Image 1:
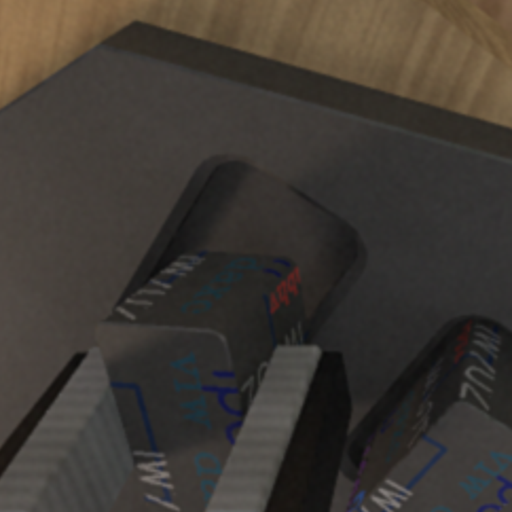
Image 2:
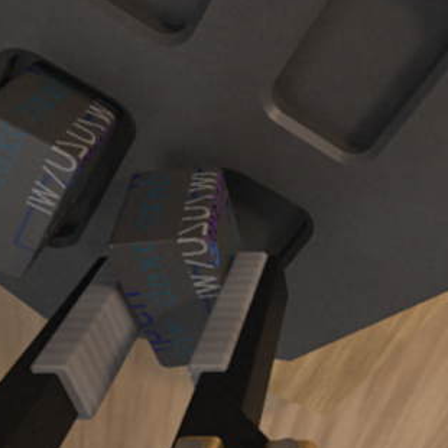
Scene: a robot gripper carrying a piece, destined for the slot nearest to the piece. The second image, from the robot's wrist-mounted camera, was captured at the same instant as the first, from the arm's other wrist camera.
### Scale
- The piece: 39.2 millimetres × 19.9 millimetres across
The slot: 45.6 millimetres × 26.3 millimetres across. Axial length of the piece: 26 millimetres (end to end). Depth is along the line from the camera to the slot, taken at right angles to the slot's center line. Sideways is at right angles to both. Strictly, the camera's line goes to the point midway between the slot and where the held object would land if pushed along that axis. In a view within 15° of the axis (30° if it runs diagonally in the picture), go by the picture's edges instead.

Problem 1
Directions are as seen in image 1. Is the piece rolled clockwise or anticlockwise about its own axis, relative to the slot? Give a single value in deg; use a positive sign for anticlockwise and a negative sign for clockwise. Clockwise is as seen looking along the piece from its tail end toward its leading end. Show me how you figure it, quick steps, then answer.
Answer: Across its leading end, its midline runs from (205, 351) to (313, 359)
Matched to the slot, that would run from (209, 321) to (306, 388)
So it's rolled about 39° anticlockwise
=> 39

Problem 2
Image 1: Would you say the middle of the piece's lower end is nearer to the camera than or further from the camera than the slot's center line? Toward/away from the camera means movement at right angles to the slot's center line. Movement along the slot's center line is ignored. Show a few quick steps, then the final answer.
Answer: Image 1: leading end at (259, 355), slot at (233, 295)
Image 2: leading end at (197, 233), slot at (225, 254)
Let g be the gap along the axis, d the offset away from image 1's camera, and s the offset to the right in image 1
s ≈ 8.7 mm
In image 1 it looks 6.8 mm out along the axis: 0.61 g + 0.79 d - 0.03 s = 6.8
In image 2 it looks -2.6 mm out along the axis: 0.65 g - 0.75 d - 0.11 s = -2.6
Solving: g = 4.1 mm, d = 5.8 mm
=> further
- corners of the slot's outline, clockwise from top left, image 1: (222, 152), (367, 247), (242, 412), (109, 339)
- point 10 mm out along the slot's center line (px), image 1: (212, 326)
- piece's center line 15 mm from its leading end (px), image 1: (219, 402)
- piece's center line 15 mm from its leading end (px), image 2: (188, 275)
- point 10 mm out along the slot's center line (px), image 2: (216, 278)
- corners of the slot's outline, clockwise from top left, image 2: (218, 167), (314, 221), (230, 325), (141, 284)
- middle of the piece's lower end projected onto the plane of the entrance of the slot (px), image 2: (201, 224)
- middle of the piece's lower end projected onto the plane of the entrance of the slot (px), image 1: (266, 342)
